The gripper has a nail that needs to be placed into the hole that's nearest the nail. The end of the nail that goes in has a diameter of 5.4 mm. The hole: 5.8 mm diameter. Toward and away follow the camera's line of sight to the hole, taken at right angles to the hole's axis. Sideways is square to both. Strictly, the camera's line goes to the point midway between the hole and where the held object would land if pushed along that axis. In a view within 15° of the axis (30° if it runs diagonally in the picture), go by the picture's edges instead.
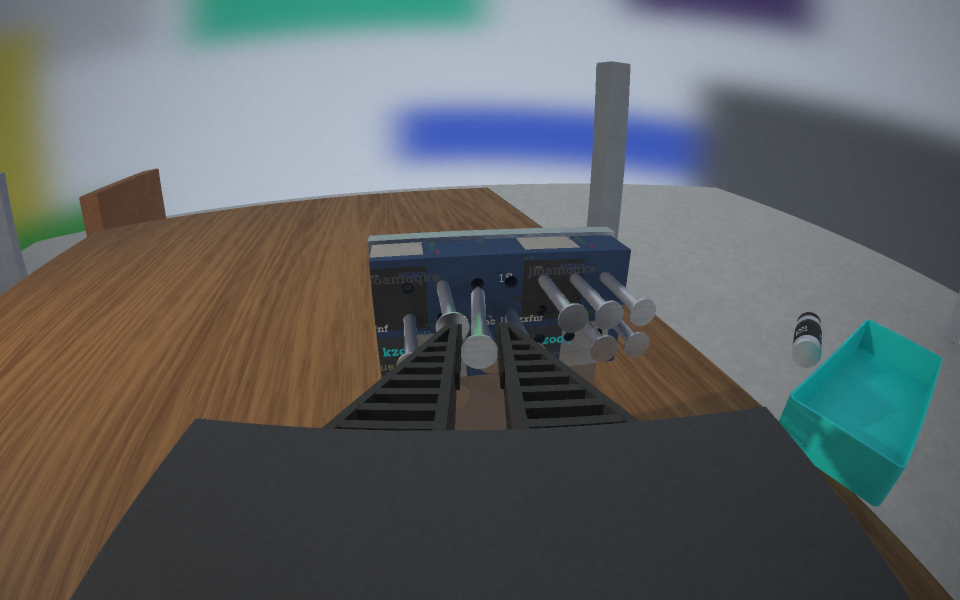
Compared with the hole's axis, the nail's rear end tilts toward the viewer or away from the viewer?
toward
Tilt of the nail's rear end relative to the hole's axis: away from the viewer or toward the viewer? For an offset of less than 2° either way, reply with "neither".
toward
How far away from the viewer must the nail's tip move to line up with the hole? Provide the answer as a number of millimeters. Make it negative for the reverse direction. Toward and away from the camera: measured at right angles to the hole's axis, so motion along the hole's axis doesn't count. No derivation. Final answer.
-1
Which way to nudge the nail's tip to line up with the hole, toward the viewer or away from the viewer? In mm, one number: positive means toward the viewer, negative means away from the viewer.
1
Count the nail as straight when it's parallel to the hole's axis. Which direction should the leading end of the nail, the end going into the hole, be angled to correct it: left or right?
left
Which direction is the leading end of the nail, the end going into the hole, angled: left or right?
right
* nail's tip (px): [478, 287]
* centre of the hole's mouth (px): [477, 284]
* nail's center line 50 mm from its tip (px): [479, 341]
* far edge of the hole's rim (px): [479, 289]
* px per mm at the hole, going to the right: 2.3
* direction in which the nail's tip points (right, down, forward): [-0.01, -0.38, 0.92]
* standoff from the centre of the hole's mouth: 2 mm
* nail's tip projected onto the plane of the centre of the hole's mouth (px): [477, 285]
